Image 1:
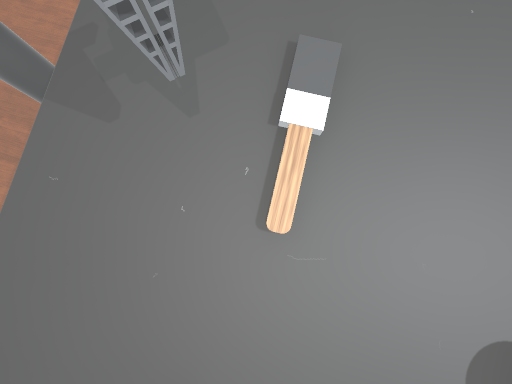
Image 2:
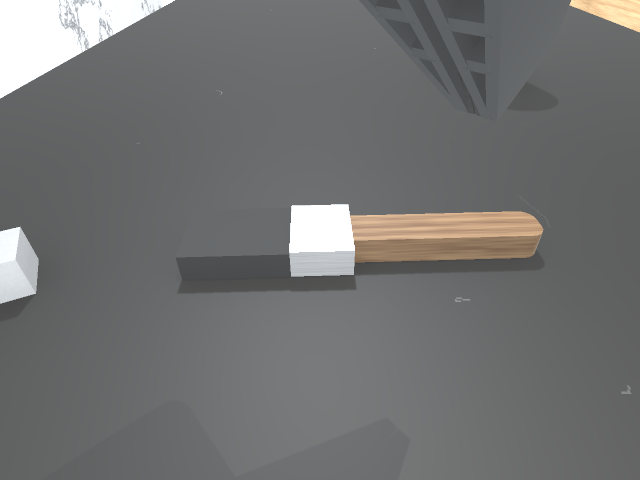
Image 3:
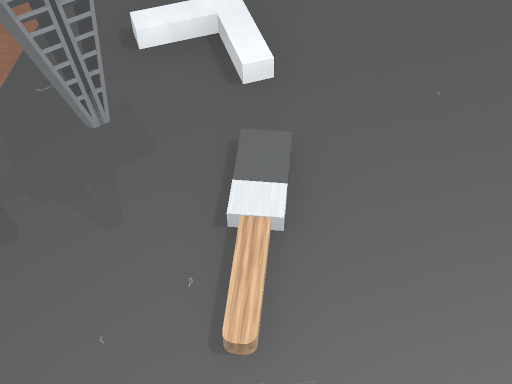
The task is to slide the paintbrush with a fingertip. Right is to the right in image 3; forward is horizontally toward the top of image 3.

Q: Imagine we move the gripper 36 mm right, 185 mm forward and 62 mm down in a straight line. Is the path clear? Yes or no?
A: Yes
